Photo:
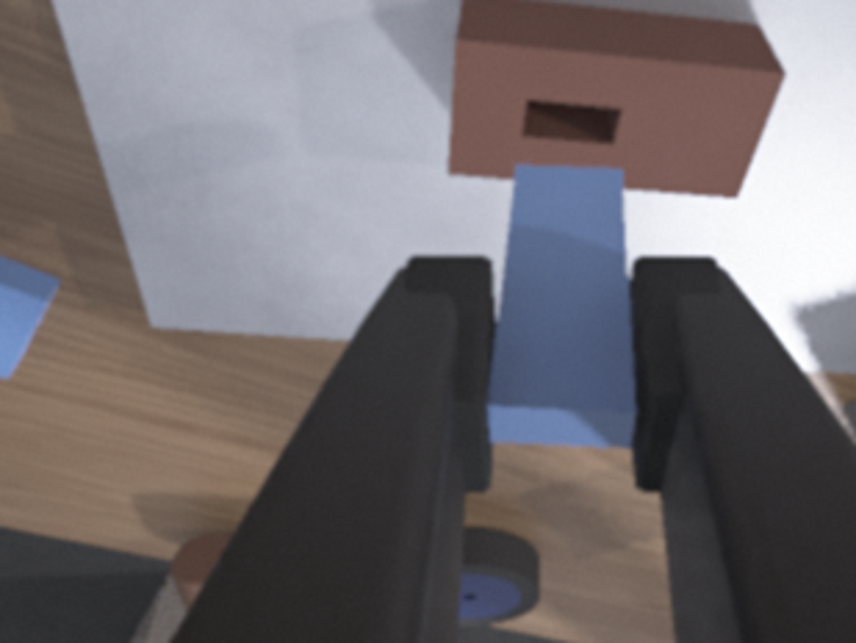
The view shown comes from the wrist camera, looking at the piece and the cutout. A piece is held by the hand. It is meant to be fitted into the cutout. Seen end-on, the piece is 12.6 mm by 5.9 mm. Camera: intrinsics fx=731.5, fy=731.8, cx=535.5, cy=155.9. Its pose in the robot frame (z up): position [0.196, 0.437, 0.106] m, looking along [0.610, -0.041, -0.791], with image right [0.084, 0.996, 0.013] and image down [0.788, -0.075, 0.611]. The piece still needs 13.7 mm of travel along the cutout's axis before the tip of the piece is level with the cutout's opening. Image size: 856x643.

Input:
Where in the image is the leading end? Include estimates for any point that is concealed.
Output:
[568, 185]
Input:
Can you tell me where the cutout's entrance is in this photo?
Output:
[571, 122]
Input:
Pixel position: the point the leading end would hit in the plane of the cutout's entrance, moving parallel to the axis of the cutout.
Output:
[563, 120]
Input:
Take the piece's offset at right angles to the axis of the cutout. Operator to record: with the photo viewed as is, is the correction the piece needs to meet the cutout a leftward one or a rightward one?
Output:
Rightward
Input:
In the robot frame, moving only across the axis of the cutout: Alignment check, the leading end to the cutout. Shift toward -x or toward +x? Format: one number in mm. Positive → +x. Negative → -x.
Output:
0.5
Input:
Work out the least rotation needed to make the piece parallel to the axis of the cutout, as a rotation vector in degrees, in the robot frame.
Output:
[-4, -2, 0]
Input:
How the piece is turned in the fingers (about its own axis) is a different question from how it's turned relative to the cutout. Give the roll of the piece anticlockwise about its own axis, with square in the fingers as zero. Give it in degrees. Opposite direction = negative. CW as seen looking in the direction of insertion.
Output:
0
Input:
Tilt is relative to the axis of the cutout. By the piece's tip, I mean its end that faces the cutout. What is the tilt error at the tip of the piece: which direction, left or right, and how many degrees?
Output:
Right, 4°
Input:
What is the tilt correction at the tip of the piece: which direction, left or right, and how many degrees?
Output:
Left, 4°
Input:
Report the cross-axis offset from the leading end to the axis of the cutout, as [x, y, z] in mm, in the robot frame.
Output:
[0.5, 1.0, 0.0]
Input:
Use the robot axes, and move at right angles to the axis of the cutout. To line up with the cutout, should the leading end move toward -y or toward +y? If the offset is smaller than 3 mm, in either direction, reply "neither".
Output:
neither
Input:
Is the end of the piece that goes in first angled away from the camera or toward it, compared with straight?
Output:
toward
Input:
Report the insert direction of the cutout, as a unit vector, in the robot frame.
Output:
[0.00, 0.00, -1.00]
